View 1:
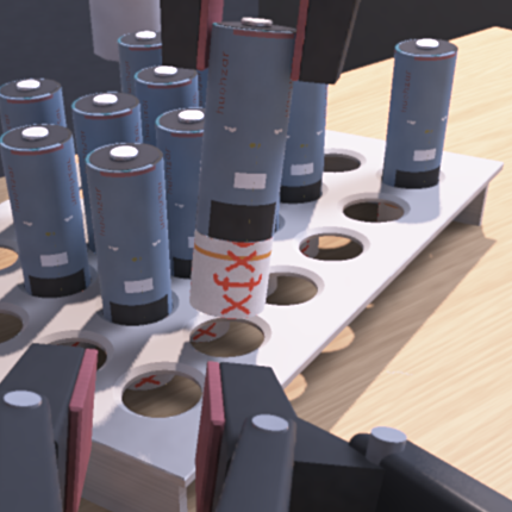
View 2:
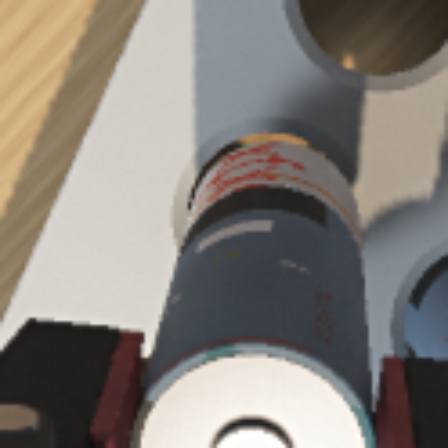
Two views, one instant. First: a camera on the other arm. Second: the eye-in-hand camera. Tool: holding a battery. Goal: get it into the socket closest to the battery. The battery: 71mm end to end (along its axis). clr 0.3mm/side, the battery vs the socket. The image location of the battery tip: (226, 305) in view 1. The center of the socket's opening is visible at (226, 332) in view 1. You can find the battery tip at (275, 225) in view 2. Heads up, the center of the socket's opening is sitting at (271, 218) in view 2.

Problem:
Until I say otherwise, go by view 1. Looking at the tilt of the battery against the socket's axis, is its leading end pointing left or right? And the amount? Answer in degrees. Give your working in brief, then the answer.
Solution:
Leading end at (226, 305)
50 mm back along its center line: (246, 115)
If it were straight, that would be at (224, 123)
The difference has a component of 23.3 px right
At about 4.09 px/mm, that's 23.3 / 4.09 = 5.7 mm
Its rear end leans asin(5.7 / 50) = 7° that way, so its leading end points left
Answer: left, 7°
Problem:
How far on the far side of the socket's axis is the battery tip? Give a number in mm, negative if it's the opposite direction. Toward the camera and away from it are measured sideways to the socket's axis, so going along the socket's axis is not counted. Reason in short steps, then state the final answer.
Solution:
Leading end at (226, 305), socket at (226, 332)
Gap along the axis ≈ 8.8 mm
Pushed straight in, it lands at (227, 332)
Its miss has a component of 0.1 px to the near side
Scale that way ≈ 1.88 px/mm
Offset = 0.1 / 1.88 = 0.1 mm
Answer: -0.1
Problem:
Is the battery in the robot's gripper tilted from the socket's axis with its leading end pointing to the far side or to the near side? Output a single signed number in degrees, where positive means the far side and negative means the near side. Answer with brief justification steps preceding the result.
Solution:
If it were straight, the battery would be seen about 60° from end-on
It's seen about 70° from end-on
Its rear end leans 70 - 60 = 10° to the far side, so its leading end points to the near side
Answer: -10
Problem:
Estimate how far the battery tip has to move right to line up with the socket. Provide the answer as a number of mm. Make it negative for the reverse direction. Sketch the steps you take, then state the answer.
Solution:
Leading end at (226, 305), socket at (226, 332)
Gap along the axis ≈ 8.8 mm
Pushed straight in, it lands at (227, 332)
Its miss has a component of 0.3 px right
Scale that way ≈ 3.52 px/mm
Offset = 0.3 / 3.52 = 0.1 mm
Answer: -0.1
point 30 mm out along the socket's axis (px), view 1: (225, 234)
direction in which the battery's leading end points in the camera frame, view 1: [-0.07, 0.86, 0.50]
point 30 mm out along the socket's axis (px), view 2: (288, 244)
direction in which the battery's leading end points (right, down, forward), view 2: [0.00, -0.45, 0.89]
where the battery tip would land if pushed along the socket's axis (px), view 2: (270, 218)
